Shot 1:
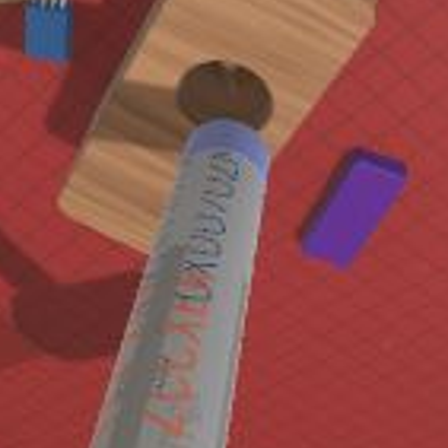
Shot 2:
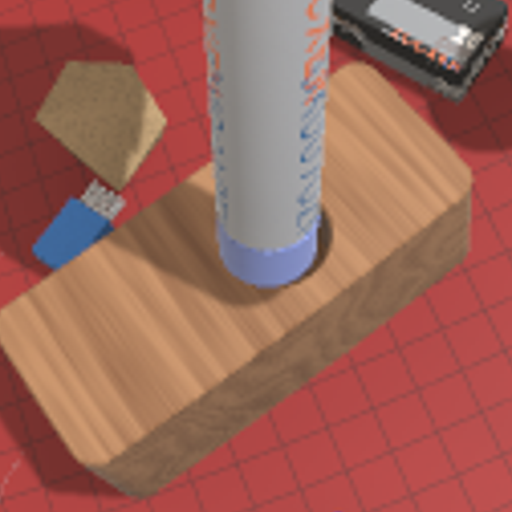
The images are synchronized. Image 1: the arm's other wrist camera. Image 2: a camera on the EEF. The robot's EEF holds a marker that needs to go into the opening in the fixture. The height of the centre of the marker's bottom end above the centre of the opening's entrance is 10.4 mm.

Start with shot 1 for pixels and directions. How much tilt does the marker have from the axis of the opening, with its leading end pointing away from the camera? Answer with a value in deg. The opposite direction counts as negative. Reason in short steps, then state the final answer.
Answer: Leading end at (227, 155)
50 mm back along its center line: (191, 303)
If it were straight, that would be at (180, 342)
The difference has a component of 35.5 px towards the camera
At about 3.5 px/mm, that's 35.5 / 3.5 = 10.1 mm
Its back end leans asin(10.1 / 50) = 12° that way, so its leading end points away from the camera
=> +12
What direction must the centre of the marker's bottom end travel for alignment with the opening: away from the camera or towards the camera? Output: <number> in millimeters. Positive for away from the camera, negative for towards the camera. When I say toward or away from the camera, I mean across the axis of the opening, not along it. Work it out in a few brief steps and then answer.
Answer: Shot 1: leading end at (227, 155), opening at (223, 102)
Shot 2: leading end at (267, 246), opening at (276, 235)
Let g be the gap along the axis, d the offset away from shot 1's camera, and s the offset to the right in shot 1
s ≈ 3.7 mm
In shot 1 it looks 10.5 mm out along the axis: 0.63 g + 0.77 d - 0.01 s = 10.5
In shot 2 it looks -1.4 mm out along the axis: 0.39 g - 0.52 d - 0.76 s = -1.4
Solving: g = 10.5 mm, d = 5.1 mm
=> -5.1
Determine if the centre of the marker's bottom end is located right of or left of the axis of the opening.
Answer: Right
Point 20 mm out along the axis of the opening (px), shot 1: (206, 163)
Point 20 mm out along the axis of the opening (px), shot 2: (262, 194)
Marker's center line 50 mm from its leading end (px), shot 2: (267, 77)
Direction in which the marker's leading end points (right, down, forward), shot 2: [0.00, 0.69, 0.72]
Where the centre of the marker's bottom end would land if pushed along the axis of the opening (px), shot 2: (274, 266)
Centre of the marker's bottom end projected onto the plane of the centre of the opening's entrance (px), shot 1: (235, 124)
